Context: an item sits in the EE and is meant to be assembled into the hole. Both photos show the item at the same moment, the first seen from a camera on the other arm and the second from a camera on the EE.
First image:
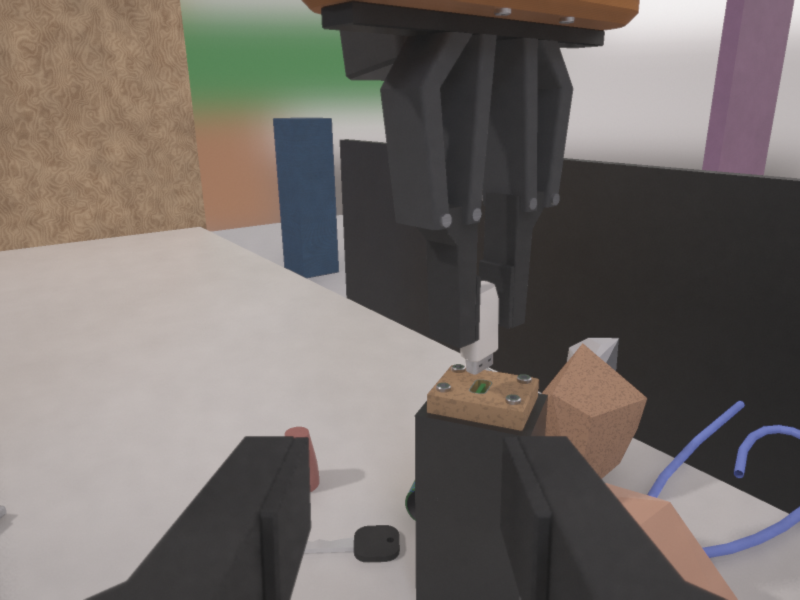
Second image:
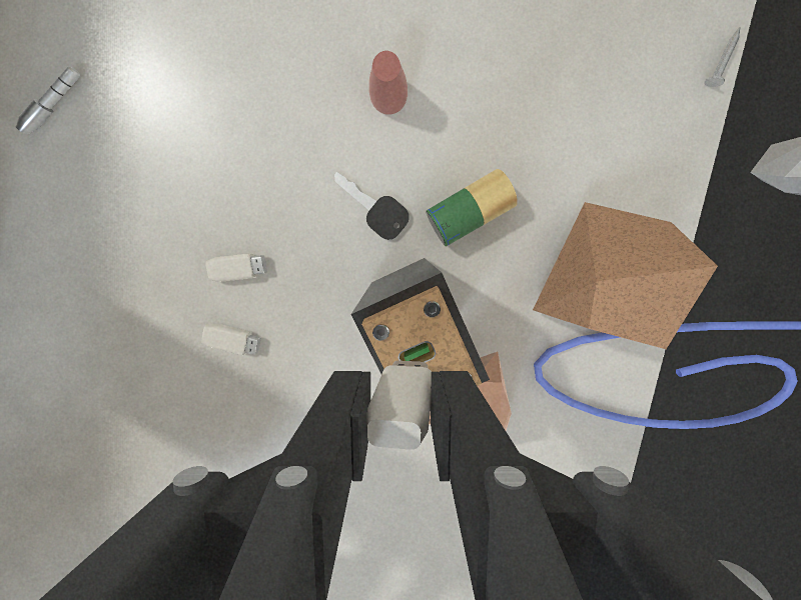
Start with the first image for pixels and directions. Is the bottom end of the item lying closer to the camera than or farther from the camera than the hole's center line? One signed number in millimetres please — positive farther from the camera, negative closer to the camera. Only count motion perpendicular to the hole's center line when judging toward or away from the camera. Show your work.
The first image: leading end at [479, 367], hole at [480, 386]
The second image: leading end at [410, 369], hole at [417, 355]
Let g be the gap along the axis, d the offset away from the first image's camera, and s the offset to the right in the first image
s ≈ -0.8 mm
In the first image it looks 8.1 mm out along the axis: 0.9 g + 0.44 d = 8.1
In the second image it looks -2.9 mm across the axis (right is positive): 0.85 d + 0.53 s = -2.9
Solving: g = 10.4 mm, d = -2.9 mm
Final answer: -2.9
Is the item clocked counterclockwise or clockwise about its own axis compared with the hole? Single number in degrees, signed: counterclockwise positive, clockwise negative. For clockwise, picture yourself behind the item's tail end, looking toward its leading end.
-25
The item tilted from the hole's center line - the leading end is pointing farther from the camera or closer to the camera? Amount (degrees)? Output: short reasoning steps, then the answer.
Leading end at [479, 367]
10 mm back along its center line: [479, 346]
If it were straight, that would be at [480, 345]
The difference has a component of 1.4 px closer to the camera
At about 0.92 px/mm, that's 1.4 / 0.92 = 1.5 mm
Its tail end leans asin(1.5 / 10) = 9° that way, so its leading end points farther from the camera
Final answer: Farther, 9°
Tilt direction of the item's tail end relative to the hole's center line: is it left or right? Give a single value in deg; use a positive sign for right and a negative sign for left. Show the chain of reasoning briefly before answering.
Leading end at [479, 367]
10 mm back along its center line: [479, 346]
If it were straight, that would be at [480, 345]
The difference has a component of 0.8 px left
At about 2.44 px/mm, that's 0.8 / 2.44 = 0.3 mm
Its tail end leans asin(0.3 / 10) = 2° that way, so its leading end points right
Final answer: -2
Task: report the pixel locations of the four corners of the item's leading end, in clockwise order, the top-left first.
[463, 370], [483, 358], [494, 363], [475, 376]
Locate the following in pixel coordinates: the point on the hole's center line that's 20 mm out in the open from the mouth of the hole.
[482, 343]
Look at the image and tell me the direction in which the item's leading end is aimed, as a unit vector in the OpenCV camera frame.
[0.06, 0.89, 0.46]
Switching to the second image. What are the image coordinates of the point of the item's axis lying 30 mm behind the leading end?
[397, 418]
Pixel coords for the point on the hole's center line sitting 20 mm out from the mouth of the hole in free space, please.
[419, 376]
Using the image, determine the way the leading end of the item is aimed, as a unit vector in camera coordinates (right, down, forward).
[0.14, -0.24, 0.96]
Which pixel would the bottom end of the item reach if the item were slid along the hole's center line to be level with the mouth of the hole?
[409, 358]
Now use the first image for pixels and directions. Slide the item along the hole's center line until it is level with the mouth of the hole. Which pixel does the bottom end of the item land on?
[478, 389]
